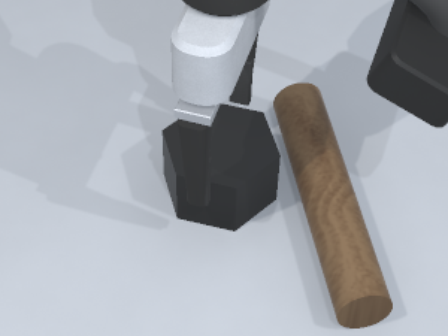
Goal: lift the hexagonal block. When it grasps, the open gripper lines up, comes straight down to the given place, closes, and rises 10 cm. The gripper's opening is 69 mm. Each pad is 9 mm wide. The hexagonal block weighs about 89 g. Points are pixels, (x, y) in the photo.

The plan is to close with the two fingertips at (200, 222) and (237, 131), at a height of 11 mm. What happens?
It's held firmly, and lifts cleanly.
